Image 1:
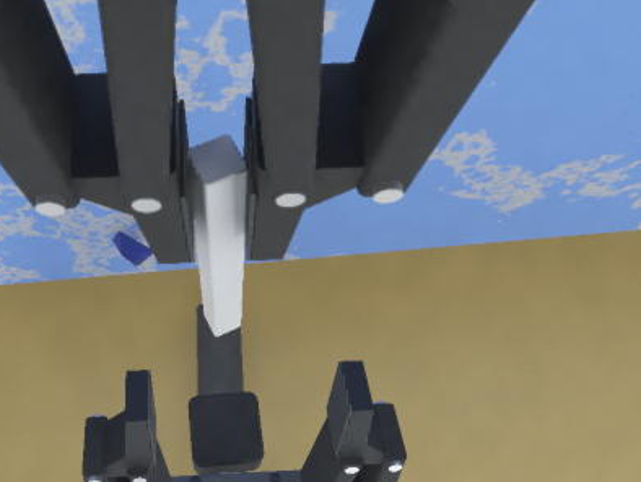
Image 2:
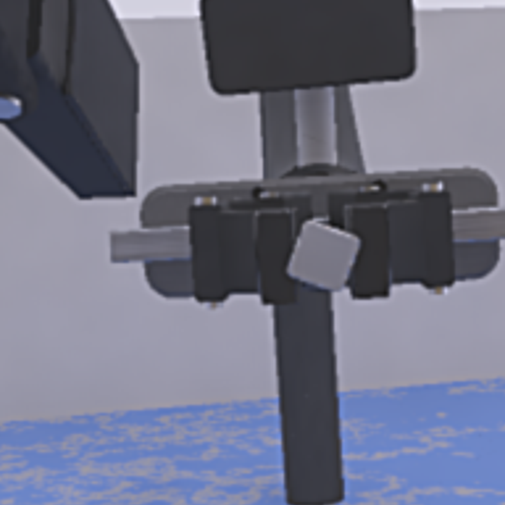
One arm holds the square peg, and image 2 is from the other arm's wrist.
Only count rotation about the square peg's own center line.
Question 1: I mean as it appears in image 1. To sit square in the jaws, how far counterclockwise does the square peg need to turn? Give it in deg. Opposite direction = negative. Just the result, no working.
-23
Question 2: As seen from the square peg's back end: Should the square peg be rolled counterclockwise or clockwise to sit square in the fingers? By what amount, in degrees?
clockwise, 23 degrees
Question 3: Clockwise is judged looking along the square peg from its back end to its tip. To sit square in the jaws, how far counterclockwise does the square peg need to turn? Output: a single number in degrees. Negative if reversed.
-23
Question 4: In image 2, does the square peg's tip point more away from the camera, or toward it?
toward
